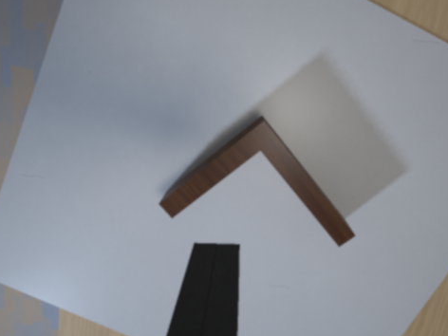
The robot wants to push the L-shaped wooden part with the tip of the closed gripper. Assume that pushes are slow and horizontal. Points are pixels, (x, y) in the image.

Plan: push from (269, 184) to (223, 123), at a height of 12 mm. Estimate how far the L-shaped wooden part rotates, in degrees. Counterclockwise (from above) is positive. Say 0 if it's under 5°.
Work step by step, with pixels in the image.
In the image, it goes mostly up.
The center of mass is at (261, 176).
The push's line passes through the center of mass.
Pushing up, through the center of mass, slides it with almost no turn.
Answer: 0
